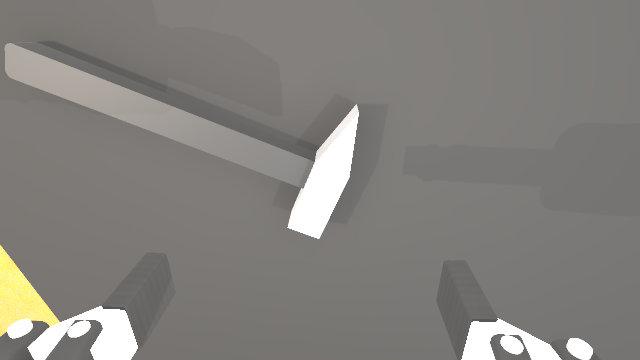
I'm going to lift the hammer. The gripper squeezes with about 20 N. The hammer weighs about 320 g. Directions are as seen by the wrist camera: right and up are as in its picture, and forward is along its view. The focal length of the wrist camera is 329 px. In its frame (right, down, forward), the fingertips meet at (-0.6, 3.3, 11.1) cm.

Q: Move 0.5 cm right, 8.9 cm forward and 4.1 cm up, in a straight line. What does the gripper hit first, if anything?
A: Nothing

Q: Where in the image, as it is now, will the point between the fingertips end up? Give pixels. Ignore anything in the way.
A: (318, 165)

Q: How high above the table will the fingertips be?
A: 2.4 cm
